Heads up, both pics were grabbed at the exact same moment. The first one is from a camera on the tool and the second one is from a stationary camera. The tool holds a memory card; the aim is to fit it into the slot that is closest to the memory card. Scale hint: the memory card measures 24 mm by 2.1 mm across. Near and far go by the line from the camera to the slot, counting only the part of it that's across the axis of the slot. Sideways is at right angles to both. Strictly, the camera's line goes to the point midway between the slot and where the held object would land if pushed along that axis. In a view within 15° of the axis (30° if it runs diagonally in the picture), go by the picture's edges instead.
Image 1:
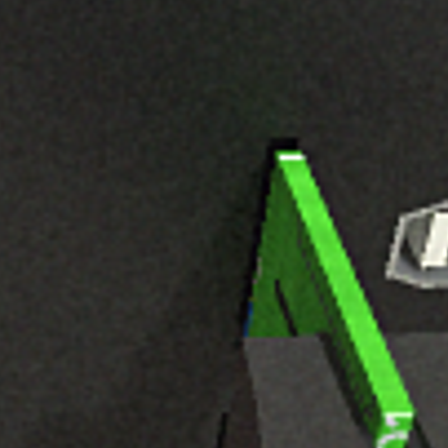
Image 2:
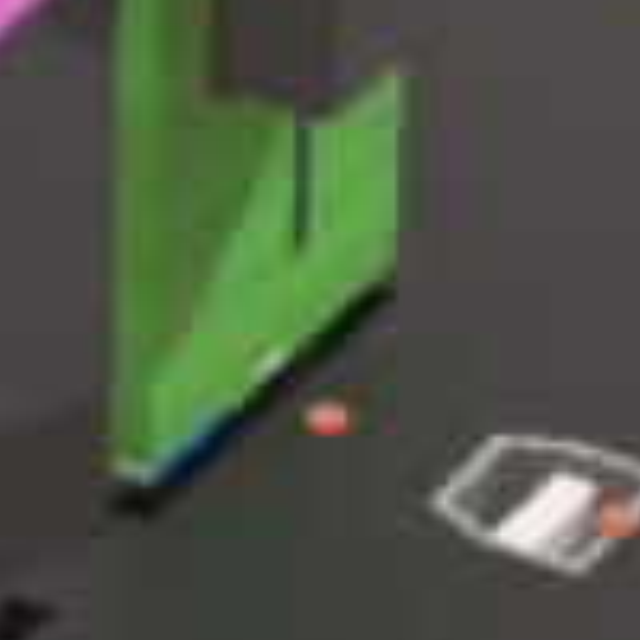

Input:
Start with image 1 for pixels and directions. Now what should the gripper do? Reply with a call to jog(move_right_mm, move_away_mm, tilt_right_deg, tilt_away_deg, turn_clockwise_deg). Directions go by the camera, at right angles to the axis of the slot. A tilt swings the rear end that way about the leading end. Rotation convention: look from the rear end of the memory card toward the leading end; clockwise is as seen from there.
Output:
jog(0.0, 0.0, 0, 0, 0)
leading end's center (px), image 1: (268, 261)
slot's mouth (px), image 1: (264, 249)
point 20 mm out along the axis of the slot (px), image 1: (318, 400)
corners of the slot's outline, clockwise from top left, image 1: (268, 137), (299, 137), (260, 348), (232, 348)
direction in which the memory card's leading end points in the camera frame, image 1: [-0.02, -0.60, 0.80]
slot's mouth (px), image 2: (254, 398)
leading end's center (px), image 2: (255, 366)
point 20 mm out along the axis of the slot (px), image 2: (262, 55)
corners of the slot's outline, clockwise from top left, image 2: (103, 508), (354, 276), (400, 291), (150, 525)
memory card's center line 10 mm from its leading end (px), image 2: (259, 195)
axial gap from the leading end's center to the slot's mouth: 1.9 mm
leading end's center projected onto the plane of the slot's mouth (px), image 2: (254, 398)
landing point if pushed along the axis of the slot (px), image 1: (264, 248)
